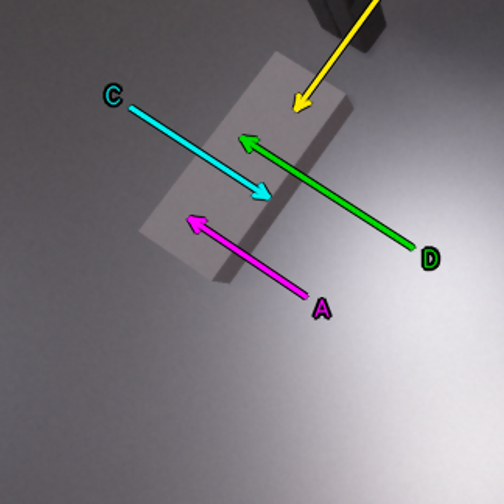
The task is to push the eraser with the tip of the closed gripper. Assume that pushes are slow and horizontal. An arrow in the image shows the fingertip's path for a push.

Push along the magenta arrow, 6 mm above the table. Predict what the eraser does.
It slides, and turns clockwise by about 40° (seen from above).

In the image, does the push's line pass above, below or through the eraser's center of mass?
Below it

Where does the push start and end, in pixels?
From (305, 296) to (190, 219)
